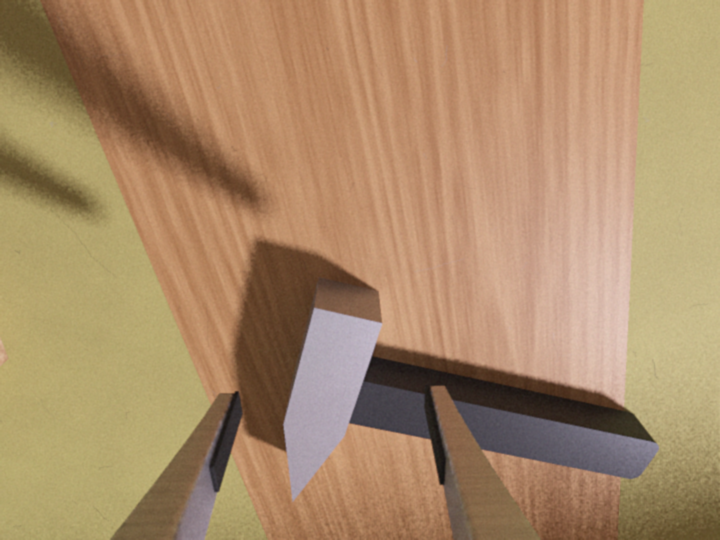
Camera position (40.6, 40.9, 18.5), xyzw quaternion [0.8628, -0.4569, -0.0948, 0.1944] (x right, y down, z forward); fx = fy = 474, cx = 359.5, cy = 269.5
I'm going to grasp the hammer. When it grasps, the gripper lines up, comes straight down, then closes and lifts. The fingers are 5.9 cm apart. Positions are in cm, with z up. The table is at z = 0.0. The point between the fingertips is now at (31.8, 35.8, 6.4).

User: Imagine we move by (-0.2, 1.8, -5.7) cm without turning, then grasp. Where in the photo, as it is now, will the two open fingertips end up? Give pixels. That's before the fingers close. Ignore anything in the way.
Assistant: (229, 296) and (369, 291)

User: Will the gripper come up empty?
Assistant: Yes
